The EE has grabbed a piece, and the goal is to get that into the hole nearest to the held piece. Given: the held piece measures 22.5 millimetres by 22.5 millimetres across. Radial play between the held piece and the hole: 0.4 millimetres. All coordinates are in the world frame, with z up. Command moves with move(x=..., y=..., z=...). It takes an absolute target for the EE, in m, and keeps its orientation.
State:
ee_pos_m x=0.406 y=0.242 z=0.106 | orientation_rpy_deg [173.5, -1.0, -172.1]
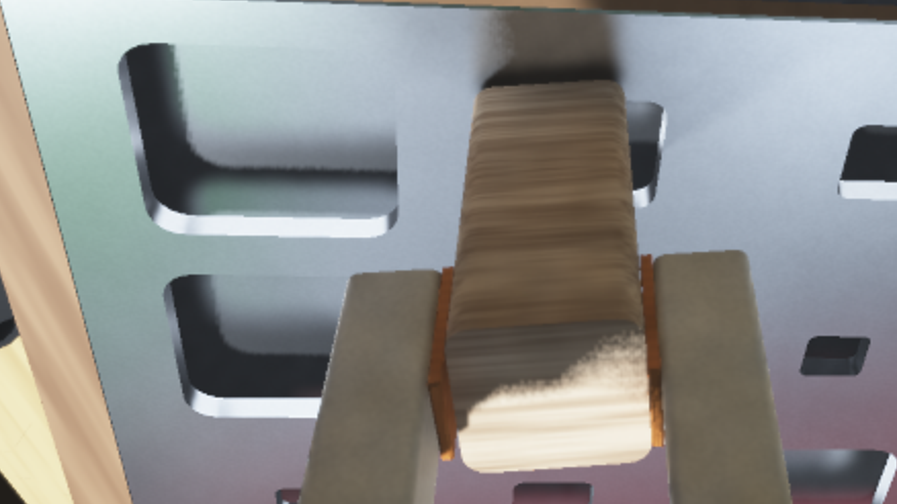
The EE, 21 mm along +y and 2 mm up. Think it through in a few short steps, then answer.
Now at x=0.406 y=0.242 z=0.106
Move by x=0.000 y=0.021 z=0.002
x: 0.406 + 0.000 = 0.406
y: 0.242 + 0.021 = 0.263
z: 0.106 + 0.002 = 0.108
Final answer: move(x=0.406, y=0.263, z=0.108)
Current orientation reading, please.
[173.5, -1.0, -172.1]
